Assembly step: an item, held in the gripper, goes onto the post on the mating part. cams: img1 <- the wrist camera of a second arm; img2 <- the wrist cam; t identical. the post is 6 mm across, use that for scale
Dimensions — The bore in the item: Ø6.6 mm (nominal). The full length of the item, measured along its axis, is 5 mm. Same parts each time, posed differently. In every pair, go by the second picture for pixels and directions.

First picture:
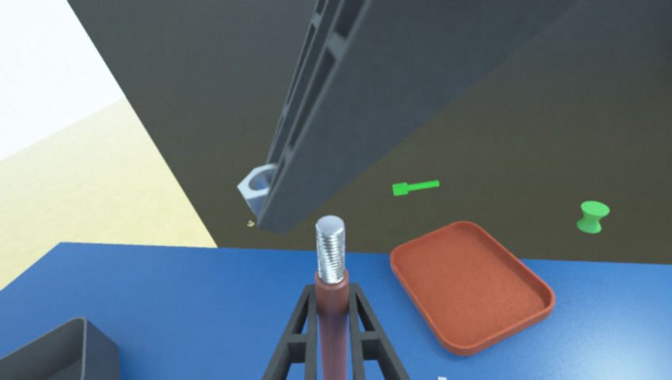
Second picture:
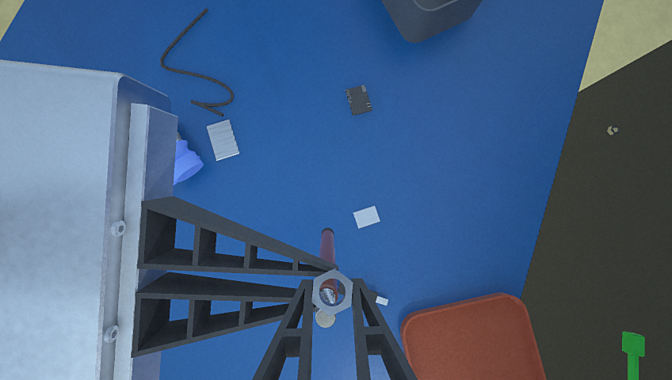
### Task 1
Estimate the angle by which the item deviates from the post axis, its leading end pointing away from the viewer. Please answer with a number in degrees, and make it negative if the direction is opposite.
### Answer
15

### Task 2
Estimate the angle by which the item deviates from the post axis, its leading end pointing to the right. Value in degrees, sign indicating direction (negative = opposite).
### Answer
1

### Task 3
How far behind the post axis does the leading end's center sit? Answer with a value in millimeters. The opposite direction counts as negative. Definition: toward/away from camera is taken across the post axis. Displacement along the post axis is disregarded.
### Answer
-10.4
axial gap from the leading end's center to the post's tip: 6.1 mm

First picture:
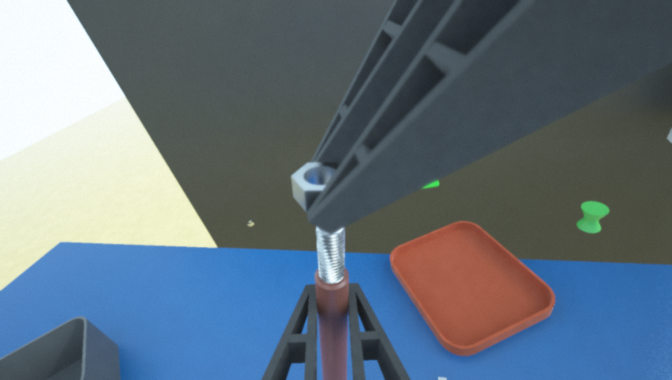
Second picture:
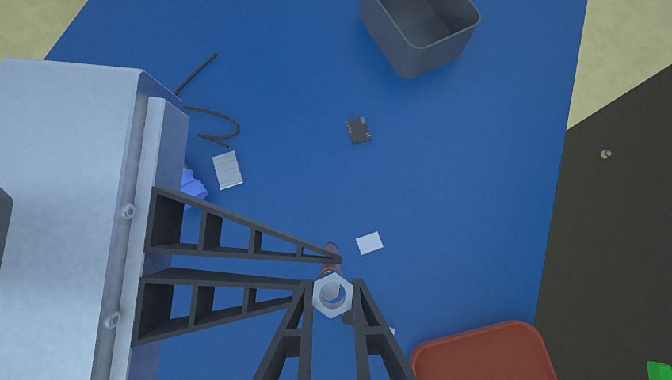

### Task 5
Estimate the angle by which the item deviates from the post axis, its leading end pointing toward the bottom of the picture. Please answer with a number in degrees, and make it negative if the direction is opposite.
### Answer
0

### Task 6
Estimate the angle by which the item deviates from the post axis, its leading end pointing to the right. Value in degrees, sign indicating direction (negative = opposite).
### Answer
0

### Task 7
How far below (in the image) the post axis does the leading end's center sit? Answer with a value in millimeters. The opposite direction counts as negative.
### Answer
-1.4
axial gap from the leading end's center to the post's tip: 6.3 mm

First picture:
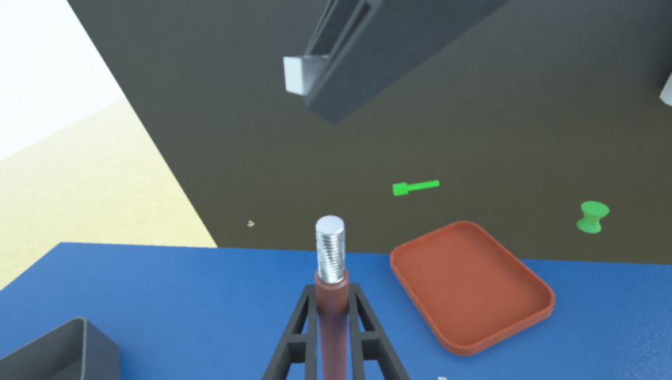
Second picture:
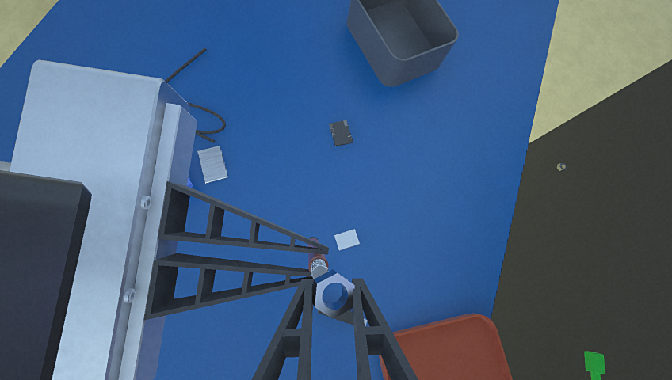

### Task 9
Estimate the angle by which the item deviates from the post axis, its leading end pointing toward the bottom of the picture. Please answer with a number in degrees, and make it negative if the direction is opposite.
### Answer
-1

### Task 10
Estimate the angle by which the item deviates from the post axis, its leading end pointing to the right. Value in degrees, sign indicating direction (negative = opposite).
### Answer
-9

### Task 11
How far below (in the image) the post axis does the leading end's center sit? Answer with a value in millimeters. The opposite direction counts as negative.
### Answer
-0.6
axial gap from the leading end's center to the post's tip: 26.7 mm

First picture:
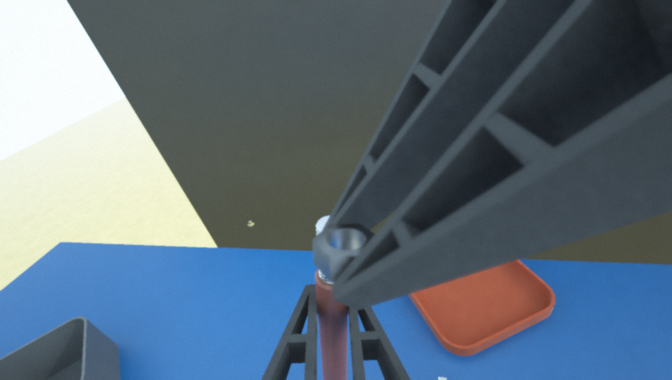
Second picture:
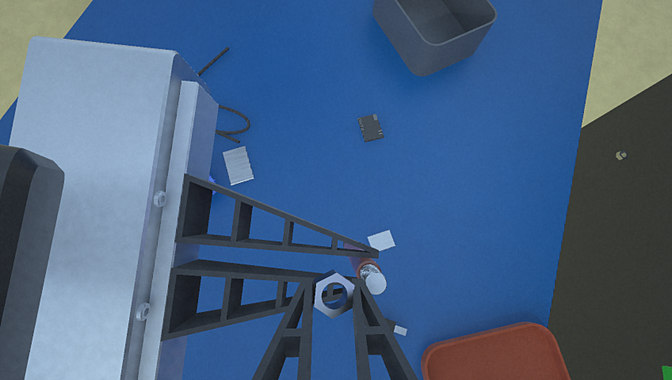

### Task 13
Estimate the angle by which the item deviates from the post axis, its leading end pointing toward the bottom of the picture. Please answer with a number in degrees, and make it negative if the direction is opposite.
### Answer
-1

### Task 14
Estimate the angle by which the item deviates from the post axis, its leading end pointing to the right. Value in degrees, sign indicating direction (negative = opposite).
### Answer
-11

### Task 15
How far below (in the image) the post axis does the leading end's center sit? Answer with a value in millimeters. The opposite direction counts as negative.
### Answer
1.4
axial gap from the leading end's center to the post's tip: 1.4 mm
